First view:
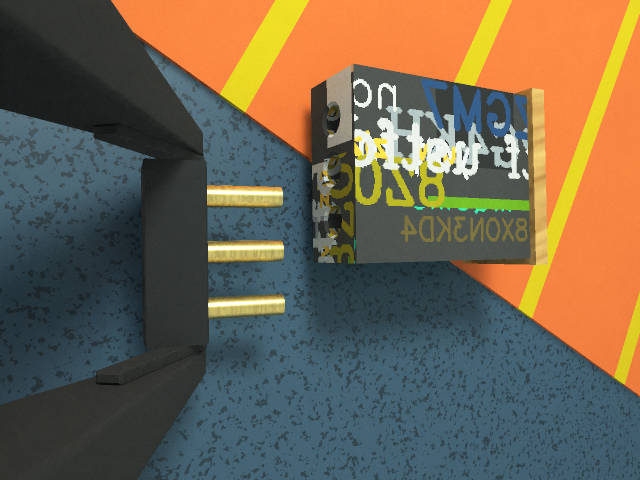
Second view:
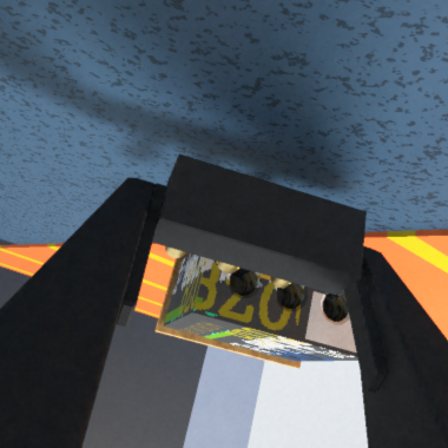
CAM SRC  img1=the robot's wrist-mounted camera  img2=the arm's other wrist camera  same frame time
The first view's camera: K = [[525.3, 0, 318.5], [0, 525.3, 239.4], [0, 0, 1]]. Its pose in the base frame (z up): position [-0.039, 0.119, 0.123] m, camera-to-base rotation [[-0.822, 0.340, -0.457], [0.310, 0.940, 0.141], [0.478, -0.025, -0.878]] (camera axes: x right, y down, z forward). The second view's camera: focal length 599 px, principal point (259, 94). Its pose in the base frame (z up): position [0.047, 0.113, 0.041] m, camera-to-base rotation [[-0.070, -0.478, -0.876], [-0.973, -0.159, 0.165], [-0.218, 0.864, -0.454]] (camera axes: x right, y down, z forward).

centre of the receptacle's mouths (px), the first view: (331, 169)
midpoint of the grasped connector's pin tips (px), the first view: (281, 250)
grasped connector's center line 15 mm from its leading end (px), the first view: (213, 252)
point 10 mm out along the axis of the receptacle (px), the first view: (294, 167)
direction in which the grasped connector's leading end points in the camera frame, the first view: [0.94, -0.01, 0.35]
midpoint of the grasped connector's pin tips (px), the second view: (228, 262)
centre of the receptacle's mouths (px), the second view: (291, 293)
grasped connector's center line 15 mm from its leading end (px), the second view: (247, 240)
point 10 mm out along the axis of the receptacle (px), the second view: (304, 288)
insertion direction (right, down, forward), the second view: [-0.26, 0.40, 0.88]
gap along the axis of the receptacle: 13.4 mm
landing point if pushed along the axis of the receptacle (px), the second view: (216, 270)
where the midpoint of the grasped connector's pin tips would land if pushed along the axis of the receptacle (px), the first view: (332, 250)
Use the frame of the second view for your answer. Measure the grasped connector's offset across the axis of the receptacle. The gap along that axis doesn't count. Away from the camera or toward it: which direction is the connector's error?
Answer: Toward the camera.
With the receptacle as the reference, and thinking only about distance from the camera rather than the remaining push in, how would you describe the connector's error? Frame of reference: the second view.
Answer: Closer to the camera than the target
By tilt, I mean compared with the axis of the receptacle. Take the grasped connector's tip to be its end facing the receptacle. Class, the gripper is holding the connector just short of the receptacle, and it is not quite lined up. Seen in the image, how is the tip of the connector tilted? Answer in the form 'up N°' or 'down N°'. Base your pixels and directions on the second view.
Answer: down 6°
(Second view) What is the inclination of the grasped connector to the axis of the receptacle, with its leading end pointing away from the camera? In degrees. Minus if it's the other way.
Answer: -5
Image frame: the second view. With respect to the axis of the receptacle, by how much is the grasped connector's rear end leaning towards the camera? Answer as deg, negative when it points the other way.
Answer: -5
